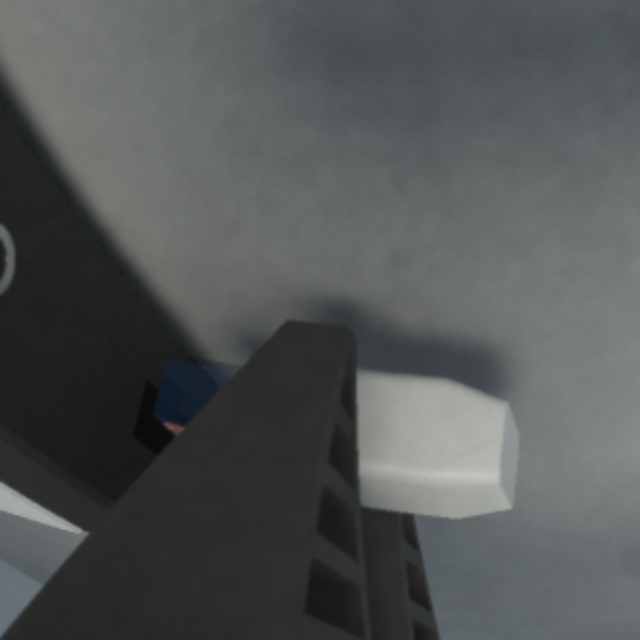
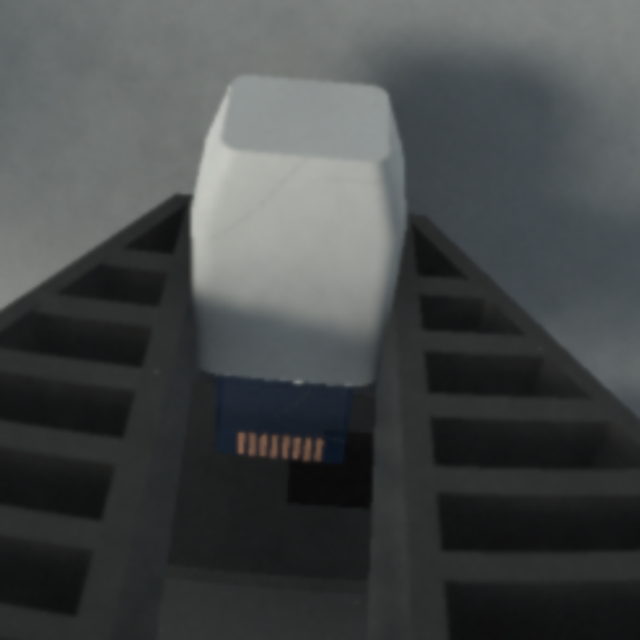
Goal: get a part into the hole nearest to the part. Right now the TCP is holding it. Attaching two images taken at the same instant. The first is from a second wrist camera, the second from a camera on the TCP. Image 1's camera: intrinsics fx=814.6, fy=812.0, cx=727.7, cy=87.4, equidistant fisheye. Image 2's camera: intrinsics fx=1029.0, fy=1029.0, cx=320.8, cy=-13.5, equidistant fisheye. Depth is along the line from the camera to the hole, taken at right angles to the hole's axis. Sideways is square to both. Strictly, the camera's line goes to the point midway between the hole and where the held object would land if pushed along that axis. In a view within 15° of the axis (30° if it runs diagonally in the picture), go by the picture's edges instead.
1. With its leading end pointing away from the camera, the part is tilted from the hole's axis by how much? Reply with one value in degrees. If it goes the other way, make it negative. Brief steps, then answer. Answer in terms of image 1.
Leading end at (182, 408)
30 mm back along its center line: (433, 449)
If it were straight, that would be at (435, 436)
The difference has a component of 1.2 px nearer to the camera
At about 2.09 px/mm, that's 1.2 / 2.09 = 0.6 mm
Its tail end leans asin(0.6 / 30) = 1° that way, so its leading end points further from the camera
Answer: 1
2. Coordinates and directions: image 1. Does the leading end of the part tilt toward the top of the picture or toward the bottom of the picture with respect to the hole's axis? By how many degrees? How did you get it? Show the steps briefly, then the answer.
Leading end at (182, 408)
30 mm back along its center line: (433, 449)
If it were straight, that would be at (435, 436)
The difference has a component of 13.0 px toward the bottom of the picture
At about 9.46 px/mm, that's 13.0 / 9.46 = 1.4 mm
Its tail end leans asin(1.4 / 30) = 3° that way, so its leading end points toward the top of the picture
Answer: up, 3°
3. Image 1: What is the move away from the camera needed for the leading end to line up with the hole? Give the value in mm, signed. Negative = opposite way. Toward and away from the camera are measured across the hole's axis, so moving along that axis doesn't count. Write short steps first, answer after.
Image 1: leading end at (182, 408), hole at (163, 427)
Image 2: leading end at (281, 431), hole at (351, 477)
Let g be the gap along the axis, d the offset away from image 1's camera, and s the offset downward in image 1
s ≈ -2.6 mm
In image 1 it looks 2.1 mm out along the axis: 0.86 g + 0.51 d + 0.01 s = 2.1
In image 2 it looks -7.2 mm across the axis (right is positive): 0.9 d + 0.44 s = -7.2
Solving: g = 6.5 mm, d = -6.7 mm
Answer: 6.7
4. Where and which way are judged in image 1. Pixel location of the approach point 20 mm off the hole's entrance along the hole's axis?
(309, 448)
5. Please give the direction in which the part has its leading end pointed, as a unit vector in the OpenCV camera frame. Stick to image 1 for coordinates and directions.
[-0.99, -0.05, -0.10]
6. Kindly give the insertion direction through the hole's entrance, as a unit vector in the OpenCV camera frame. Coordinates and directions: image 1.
[-0.99, -0.02, -0.14]
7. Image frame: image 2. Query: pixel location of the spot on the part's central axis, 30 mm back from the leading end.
(300, 201)
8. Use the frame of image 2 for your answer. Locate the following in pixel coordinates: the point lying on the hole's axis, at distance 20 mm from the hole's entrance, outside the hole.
(374, 345)
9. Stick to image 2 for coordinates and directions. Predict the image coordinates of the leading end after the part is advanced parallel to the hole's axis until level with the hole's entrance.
(277, 469)
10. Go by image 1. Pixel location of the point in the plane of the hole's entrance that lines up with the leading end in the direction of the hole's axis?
(136, 400)
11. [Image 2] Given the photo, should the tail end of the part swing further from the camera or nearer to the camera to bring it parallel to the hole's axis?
further
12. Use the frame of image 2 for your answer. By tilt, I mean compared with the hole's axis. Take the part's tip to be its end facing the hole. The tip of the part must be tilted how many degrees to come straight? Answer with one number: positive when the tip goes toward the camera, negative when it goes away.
+3°
